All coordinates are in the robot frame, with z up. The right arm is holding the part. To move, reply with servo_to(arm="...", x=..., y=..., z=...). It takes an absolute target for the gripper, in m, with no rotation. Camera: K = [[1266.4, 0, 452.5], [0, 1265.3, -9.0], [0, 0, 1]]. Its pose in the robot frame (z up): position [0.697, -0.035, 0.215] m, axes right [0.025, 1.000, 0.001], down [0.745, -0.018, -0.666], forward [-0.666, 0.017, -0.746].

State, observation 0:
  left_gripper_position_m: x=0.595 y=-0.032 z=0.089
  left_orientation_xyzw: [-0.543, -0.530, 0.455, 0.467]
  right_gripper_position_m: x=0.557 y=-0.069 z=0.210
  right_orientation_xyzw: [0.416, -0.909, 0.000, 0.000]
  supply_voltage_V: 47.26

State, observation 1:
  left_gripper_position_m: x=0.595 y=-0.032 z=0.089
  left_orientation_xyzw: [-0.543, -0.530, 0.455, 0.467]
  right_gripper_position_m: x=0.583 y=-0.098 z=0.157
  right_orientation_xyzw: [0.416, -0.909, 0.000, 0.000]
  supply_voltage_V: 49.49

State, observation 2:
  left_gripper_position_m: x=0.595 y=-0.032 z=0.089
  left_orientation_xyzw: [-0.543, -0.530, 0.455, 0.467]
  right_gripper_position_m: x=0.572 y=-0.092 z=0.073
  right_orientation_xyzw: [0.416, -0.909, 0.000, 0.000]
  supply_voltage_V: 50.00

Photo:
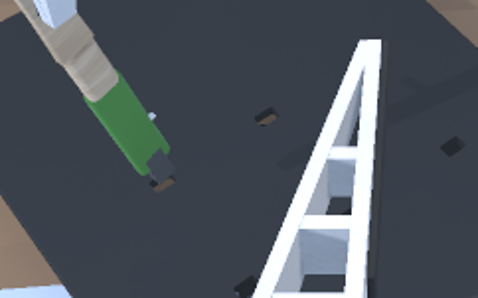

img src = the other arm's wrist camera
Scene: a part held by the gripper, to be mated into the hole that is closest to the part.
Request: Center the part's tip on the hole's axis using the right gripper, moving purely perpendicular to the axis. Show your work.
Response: Now at x=0.572 y=-0.092 z=0.073
Move by x=-0.007 y=-0.003 z=0.000
x: 0.572 - 0.007 = 0.565
y: -0.092 - 0.003 = -0.095
z: 0.073 + 0.000 = 0.073
=> servo_to(arm="right", x=0.565, y=-0.095, z=0.073)
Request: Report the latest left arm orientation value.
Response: [-0.543, -0.530, 0.455, 0.467]
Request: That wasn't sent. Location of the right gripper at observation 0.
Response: x=0.557 y=-0.069 z=0.210
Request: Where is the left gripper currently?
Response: x=0.595 y=-0.032 z=0.089
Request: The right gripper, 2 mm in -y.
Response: servo_to(arm="right", x=0.572, y=-0.094, z=0.073)
